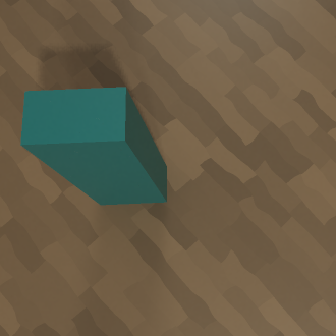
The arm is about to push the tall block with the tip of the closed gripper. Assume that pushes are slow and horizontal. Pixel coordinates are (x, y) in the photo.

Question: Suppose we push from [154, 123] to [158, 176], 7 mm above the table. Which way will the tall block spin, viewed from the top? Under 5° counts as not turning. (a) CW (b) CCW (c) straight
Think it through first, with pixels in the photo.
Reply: In the photo, it goes mostly down.
The center of mass is at [110, 158]. Projected to the push's height, it's at [131, 182].
The push's line passes right of the center of mass.
Pushing down, right of the center of mass, turns it clockwise.
Answer: a
